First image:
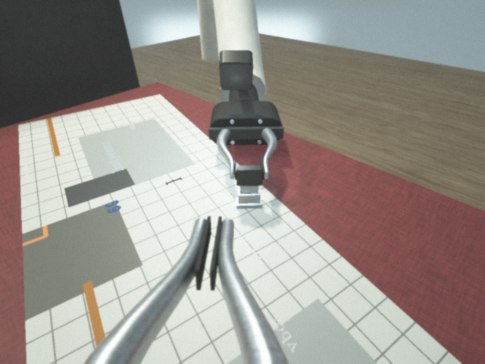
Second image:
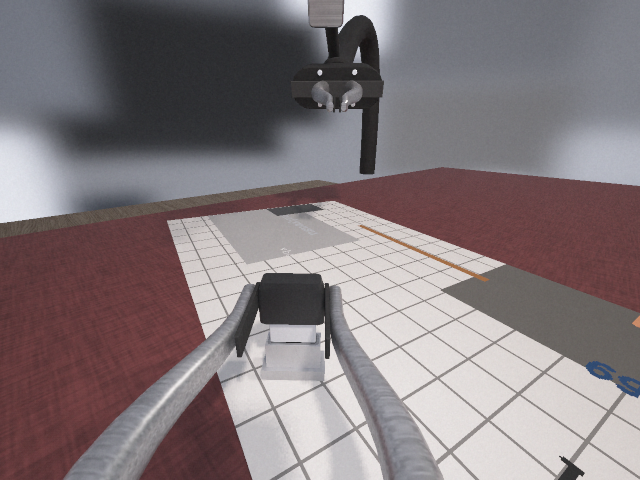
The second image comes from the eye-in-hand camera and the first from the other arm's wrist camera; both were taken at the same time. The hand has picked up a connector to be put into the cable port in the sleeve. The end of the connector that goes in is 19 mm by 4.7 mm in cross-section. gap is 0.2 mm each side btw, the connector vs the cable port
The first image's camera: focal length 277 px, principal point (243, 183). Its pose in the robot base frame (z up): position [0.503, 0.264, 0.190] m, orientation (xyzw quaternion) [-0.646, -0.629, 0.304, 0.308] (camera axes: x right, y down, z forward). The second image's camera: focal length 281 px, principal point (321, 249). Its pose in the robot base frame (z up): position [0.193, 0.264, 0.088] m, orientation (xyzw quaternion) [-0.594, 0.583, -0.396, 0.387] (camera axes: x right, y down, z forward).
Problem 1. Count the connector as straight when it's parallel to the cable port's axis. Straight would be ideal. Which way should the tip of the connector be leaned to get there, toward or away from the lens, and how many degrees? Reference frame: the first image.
Away from the lens, 2°

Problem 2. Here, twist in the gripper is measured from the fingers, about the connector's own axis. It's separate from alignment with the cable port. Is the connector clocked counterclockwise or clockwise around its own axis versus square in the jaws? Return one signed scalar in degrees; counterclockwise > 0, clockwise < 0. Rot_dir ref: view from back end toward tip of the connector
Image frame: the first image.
0
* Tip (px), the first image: (249, 192)
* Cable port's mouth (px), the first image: (249, 192)
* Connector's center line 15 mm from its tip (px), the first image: (249, 180)
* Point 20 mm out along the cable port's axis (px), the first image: (249, 176)
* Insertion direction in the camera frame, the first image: [0.01, 0.78, 0.63]
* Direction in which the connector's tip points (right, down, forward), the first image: [0.00, 0.80, 0.60]
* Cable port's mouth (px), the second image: (293, 338)
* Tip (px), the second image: (293, 338)
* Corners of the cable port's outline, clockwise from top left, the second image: (272, 334), (316, 335), (316, 343), (270, 342)
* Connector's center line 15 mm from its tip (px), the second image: (292, 309)
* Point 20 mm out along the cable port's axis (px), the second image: (292, 298)
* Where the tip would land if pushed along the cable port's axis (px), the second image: (293, 339)
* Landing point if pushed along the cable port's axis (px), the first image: (249, 192)
